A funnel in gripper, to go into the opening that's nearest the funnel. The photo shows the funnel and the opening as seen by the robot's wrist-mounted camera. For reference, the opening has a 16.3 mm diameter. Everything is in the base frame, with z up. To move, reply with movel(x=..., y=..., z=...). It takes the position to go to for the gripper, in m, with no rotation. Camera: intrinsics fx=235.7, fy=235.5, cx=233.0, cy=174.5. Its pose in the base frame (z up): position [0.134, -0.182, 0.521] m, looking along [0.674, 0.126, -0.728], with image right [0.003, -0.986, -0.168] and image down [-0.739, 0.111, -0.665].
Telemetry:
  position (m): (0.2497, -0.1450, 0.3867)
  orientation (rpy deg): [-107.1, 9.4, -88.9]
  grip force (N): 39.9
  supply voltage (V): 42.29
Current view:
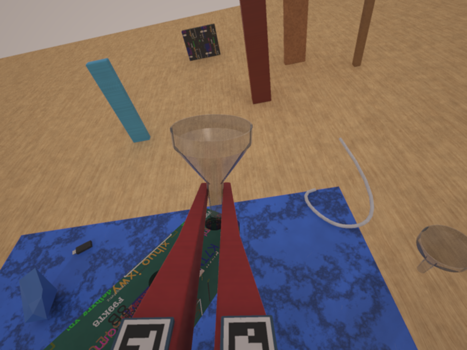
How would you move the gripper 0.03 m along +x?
movel(x=0.2797, y=-0.1450, z=0.3867)
